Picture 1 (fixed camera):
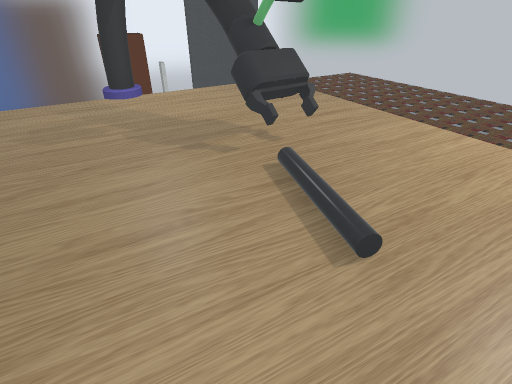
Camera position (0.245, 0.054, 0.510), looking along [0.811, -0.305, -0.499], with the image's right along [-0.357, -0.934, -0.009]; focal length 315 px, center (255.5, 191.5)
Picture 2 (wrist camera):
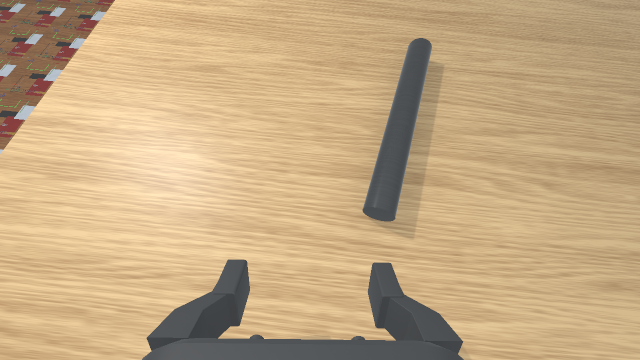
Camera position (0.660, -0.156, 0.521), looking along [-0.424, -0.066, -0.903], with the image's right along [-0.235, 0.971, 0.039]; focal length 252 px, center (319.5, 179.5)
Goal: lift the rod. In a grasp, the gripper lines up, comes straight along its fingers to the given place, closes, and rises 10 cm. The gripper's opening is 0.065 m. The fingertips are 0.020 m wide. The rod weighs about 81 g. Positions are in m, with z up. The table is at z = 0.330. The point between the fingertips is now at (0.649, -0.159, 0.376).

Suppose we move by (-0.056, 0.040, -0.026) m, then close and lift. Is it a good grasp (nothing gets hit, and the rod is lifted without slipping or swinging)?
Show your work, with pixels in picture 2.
Open fingertips: (337, 211) and (428, 213)
Their height above the table: 0.020 m
Way in: clear.
The fingers overlap it by 0.002 m from their tips.
They meet a corner or a slope.
That's too steep for friction to hold.
Answer: No

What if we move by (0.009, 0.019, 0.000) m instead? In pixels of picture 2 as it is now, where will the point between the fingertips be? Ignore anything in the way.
(341, 303)

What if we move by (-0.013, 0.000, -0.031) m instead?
(314, 259)

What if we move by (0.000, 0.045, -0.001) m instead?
(392, 298)

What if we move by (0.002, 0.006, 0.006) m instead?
(319, 283)

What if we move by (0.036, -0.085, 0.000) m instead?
(126, 307)
